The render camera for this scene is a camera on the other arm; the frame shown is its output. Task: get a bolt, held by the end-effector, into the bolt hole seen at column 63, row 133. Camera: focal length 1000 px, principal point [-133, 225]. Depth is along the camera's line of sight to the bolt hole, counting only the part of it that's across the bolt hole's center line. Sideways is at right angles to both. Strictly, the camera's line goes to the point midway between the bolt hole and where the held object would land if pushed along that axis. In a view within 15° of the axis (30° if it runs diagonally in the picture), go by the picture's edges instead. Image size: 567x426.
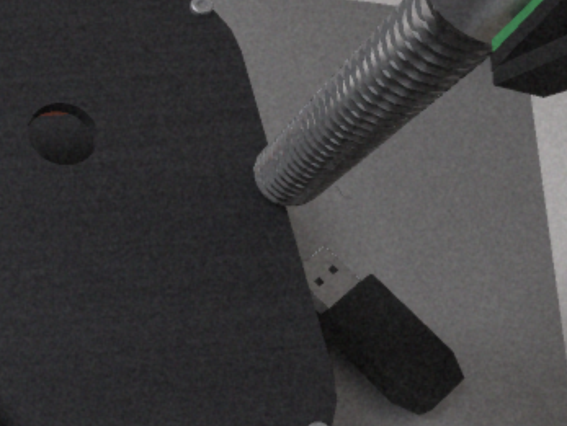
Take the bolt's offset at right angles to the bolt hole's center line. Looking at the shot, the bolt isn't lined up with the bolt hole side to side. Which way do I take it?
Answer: Left

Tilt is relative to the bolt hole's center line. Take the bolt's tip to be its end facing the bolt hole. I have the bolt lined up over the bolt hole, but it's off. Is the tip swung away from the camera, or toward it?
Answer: Away from the camera.
